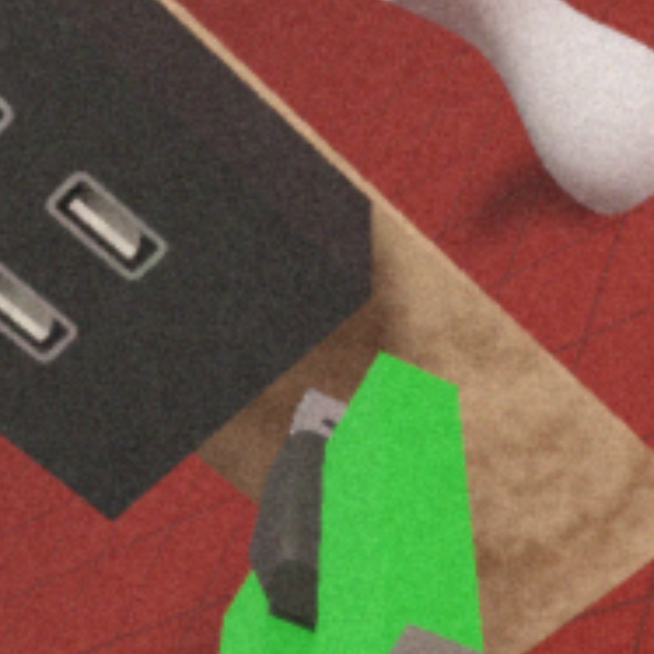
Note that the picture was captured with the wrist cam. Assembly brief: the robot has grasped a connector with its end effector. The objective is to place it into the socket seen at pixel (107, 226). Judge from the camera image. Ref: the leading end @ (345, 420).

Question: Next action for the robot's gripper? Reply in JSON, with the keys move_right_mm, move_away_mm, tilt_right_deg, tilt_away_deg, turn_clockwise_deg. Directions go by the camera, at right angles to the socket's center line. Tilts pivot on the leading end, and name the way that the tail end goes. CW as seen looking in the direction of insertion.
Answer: {"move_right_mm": -32.4, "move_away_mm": -19.1, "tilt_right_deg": 4, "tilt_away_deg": -3, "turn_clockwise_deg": 19}

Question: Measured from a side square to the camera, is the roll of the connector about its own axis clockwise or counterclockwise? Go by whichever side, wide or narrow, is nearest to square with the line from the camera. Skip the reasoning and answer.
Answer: Clockwise
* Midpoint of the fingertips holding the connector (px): (336, 505)
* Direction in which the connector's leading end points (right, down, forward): [0.09, -0.50, 0.86]
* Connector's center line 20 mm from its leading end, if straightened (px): (343, 513)
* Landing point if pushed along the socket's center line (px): (345, 403)
